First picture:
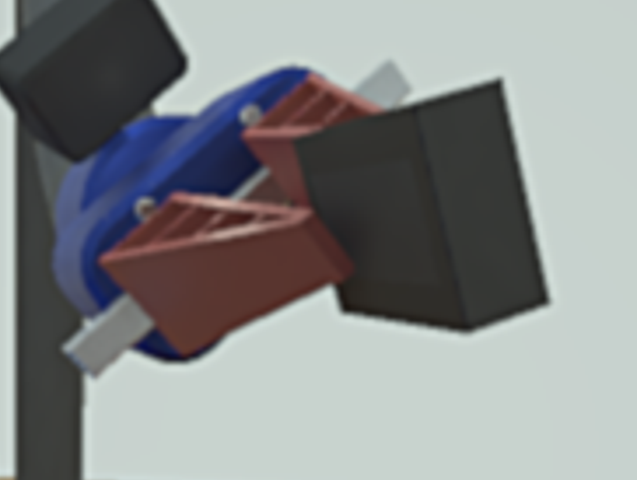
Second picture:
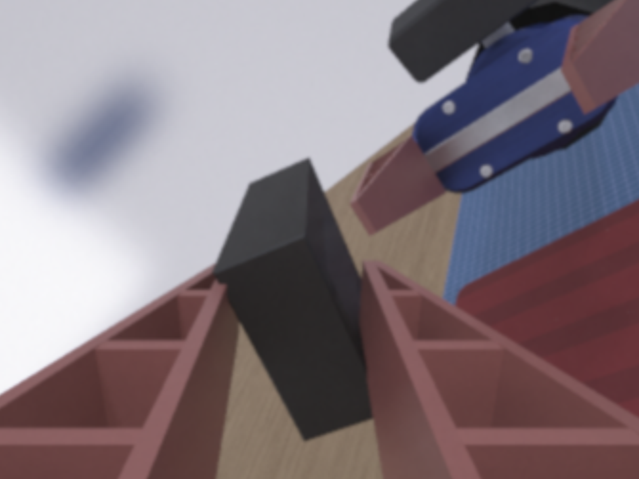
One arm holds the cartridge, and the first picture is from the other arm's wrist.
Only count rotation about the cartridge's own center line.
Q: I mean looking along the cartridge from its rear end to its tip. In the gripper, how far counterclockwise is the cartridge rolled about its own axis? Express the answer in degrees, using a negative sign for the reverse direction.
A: 24
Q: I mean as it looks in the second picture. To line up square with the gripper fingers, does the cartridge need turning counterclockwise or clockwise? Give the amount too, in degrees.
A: 24° clockwise
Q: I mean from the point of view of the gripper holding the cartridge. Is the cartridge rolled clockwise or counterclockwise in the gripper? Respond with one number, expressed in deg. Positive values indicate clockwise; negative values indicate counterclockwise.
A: -24
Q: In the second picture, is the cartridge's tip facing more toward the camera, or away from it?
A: away
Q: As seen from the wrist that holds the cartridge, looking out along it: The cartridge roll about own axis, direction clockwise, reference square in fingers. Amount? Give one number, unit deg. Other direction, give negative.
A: -24
